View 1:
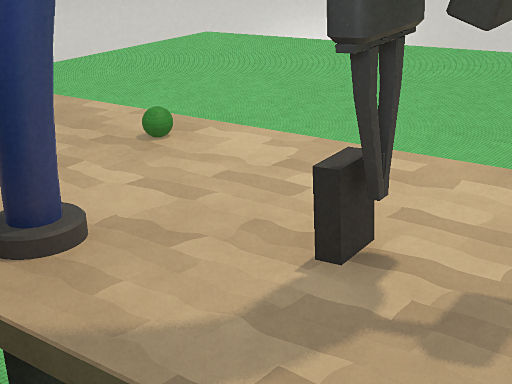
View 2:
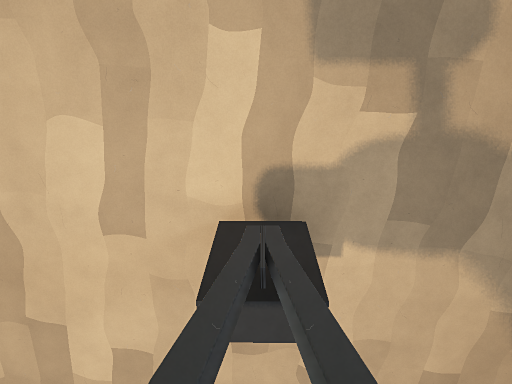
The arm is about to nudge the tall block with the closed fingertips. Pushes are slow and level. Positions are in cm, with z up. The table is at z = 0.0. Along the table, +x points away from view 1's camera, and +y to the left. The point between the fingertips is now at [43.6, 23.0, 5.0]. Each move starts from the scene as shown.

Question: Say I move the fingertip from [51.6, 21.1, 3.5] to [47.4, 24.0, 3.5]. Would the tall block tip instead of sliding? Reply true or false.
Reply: false

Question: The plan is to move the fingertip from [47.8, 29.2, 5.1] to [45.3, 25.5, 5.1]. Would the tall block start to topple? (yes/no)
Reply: yes

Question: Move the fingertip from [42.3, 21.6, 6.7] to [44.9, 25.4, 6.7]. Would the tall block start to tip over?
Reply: Yes.
